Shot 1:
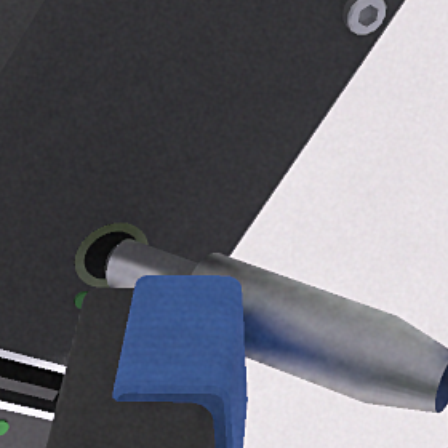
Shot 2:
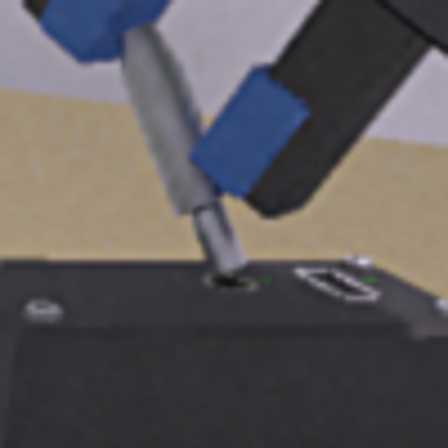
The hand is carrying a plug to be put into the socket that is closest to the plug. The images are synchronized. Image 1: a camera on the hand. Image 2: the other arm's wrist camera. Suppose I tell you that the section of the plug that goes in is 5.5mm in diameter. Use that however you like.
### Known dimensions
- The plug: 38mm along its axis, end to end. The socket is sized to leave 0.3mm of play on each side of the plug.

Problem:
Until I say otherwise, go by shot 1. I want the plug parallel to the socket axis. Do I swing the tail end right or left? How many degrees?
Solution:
left, 31 degrees
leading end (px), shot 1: (116,261)
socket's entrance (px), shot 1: (111,255)
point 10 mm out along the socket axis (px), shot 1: (146,310)
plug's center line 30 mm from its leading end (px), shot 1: (370,355)
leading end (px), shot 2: (231,275)
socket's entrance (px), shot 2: (230,283)
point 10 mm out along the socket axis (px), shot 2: (242,216)
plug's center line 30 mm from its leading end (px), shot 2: (156,84)
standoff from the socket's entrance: 1.2 mm
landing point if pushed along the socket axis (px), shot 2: (230,283)
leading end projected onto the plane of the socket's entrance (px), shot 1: (111,255)

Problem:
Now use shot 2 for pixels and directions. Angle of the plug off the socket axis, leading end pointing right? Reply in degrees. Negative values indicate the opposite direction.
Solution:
+31

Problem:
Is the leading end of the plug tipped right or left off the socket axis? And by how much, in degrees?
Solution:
right, 31 degrees
